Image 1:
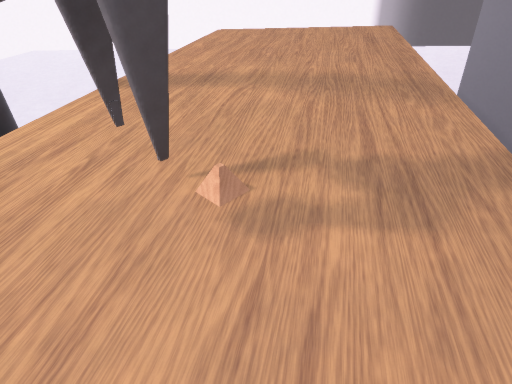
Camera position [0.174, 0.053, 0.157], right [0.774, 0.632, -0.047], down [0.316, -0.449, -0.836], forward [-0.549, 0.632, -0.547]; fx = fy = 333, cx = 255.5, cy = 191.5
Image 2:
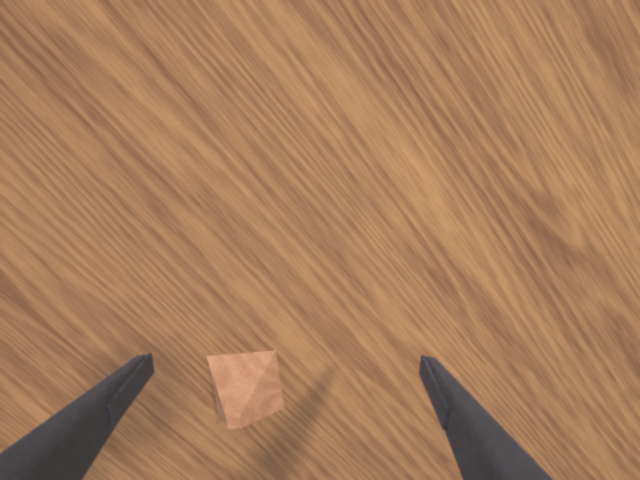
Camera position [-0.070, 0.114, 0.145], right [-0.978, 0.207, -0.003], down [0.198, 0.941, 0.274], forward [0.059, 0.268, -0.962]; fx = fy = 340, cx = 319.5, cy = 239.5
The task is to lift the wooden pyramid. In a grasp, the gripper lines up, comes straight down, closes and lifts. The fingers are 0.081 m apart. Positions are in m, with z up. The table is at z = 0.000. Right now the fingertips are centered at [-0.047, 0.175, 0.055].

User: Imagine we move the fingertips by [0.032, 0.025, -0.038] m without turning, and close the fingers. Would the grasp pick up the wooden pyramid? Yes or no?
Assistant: No

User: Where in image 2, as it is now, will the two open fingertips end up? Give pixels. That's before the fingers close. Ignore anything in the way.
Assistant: [145, 370] and [330, 371]

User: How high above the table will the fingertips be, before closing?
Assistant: 0.017 m

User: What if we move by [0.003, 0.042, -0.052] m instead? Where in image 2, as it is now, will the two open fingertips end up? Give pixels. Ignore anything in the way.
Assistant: [227, 370] and [394, 372]

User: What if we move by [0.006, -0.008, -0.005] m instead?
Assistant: [133, 333] and [391, 335]

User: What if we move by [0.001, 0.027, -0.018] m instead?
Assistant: [197, 394] and [412, 395]

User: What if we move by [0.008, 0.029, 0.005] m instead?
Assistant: [151, 456] and [409, 458]

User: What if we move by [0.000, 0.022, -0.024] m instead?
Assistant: [201, 372] and [409, 373]
